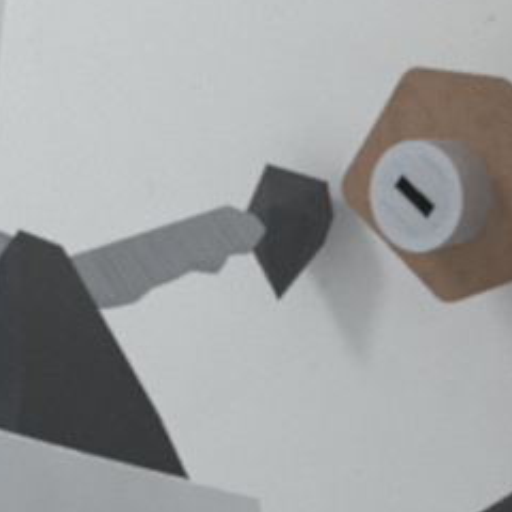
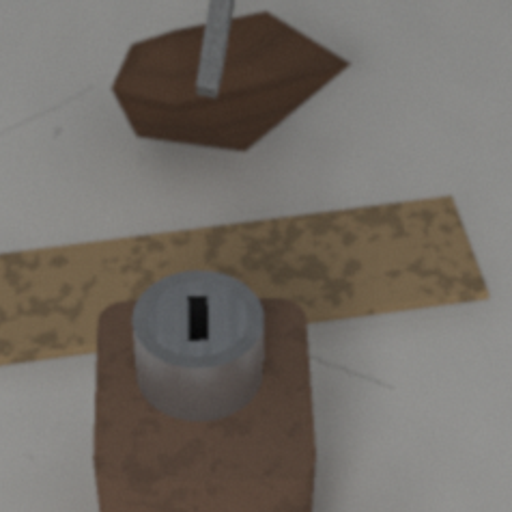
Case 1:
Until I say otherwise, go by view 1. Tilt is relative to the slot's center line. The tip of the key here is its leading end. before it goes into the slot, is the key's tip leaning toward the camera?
yes
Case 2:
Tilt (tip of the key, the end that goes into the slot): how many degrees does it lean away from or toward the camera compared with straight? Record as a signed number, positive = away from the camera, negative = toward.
-4°
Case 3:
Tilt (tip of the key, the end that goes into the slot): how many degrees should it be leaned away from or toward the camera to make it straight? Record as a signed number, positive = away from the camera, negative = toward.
4°
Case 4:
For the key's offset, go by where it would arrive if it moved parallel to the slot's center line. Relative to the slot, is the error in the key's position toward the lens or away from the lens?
Away from the lens
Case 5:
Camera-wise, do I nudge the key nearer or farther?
nearer
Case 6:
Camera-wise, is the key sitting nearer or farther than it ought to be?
farther
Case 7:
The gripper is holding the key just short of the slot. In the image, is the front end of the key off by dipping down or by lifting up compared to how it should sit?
up
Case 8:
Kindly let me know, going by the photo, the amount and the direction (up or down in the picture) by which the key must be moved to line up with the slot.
Up, 1.5 mm
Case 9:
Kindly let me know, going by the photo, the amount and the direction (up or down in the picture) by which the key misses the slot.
Down, 1.5 mm
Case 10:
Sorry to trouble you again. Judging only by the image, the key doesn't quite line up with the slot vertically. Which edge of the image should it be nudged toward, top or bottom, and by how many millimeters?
Top, 1.5 mm
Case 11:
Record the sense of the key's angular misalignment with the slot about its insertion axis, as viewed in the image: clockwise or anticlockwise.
clockwise
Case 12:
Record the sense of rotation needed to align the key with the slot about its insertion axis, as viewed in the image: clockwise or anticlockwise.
anticlockwise
